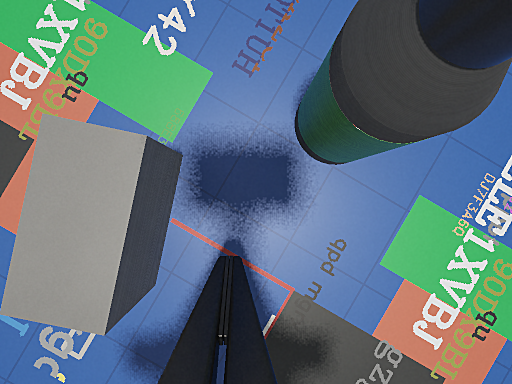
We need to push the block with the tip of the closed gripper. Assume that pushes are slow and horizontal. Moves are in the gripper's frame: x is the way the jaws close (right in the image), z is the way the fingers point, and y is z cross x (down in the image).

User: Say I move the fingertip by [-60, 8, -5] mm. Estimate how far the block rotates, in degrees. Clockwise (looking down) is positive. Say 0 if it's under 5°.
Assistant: 21

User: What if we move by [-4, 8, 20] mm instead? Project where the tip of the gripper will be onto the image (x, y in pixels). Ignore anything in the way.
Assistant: [225, 244]

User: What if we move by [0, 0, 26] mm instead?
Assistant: [232, 226]

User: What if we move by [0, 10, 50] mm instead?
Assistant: [235, 216]
